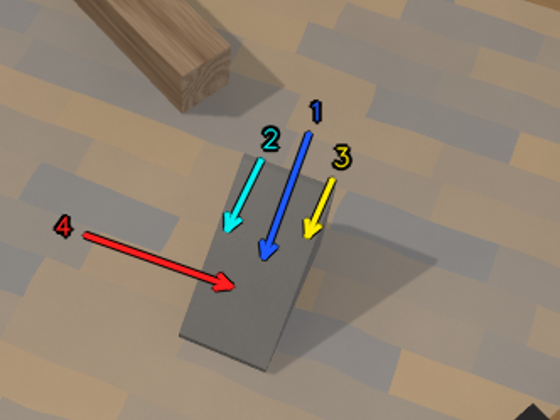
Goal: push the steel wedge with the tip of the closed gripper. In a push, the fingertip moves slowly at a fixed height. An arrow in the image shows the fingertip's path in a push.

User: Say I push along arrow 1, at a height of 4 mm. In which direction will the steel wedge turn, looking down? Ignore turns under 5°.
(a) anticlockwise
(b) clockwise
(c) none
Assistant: c
